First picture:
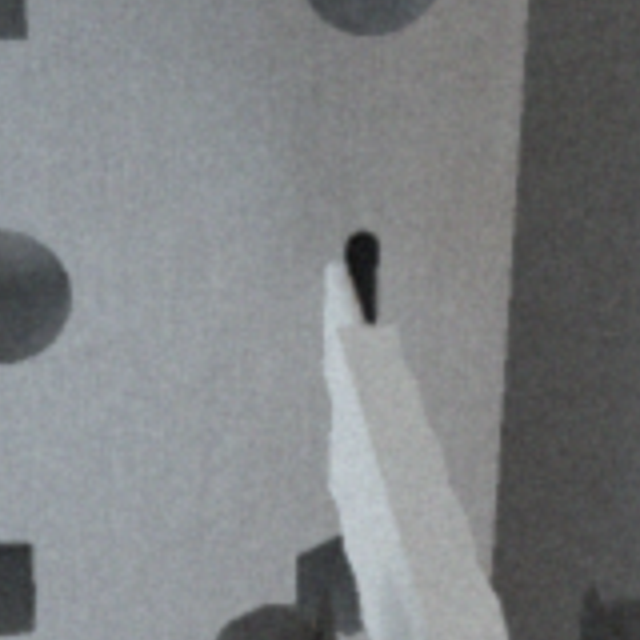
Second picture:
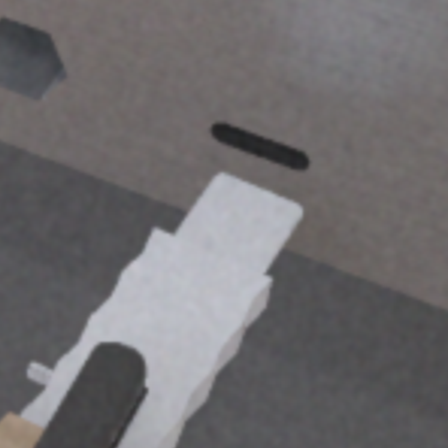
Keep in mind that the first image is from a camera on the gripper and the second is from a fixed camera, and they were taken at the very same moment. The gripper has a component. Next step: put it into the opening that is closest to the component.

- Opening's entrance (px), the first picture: [360, 292]
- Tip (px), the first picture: [333, 316]
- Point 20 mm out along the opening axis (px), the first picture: [399, 417]
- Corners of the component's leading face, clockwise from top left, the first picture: [326, 263], [345, 262], [340, 368], [322, 369]
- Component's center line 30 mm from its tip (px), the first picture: [414, 579]
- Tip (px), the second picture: [260, 193]
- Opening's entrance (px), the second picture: [259, 146]
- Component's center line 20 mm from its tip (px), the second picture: [175, 318]
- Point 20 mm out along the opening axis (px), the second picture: [191, 263]
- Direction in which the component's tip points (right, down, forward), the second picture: [0.54, -0.48, 0.69]
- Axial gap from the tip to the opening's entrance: 11 mm
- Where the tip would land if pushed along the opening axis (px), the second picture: [295, 131]
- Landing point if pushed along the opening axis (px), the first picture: [317, 255]

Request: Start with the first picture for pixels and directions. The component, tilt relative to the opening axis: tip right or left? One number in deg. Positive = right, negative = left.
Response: -1

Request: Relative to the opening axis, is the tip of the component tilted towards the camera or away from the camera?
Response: Towards

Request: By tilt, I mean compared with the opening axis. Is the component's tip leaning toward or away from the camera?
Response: It's leaning toward the camera.

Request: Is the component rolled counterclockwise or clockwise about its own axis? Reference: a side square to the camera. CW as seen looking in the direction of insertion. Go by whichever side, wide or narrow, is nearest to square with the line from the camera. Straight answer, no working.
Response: Clockwise

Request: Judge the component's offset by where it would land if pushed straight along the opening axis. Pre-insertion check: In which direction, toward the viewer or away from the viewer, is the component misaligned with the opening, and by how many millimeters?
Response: Toward the viewer, 4 mm

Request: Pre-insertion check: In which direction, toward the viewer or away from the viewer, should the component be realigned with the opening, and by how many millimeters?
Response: Away from the viewer, 4 mm

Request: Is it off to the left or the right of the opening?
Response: left

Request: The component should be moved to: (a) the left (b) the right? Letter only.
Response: b

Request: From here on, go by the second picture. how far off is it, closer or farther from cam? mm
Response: closer, 4 mm
